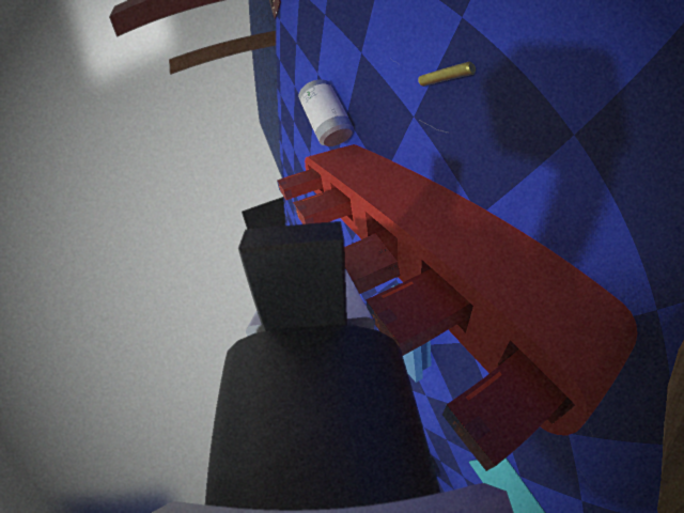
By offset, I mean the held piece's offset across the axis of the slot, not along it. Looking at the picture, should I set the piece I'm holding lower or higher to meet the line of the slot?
higher
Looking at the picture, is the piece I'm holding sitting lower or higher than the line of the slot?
lower
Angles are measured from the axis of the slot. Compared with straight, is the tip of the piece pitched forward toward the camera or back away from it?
The tip is pitched forward toward the camera.
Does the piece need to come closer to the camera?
No.
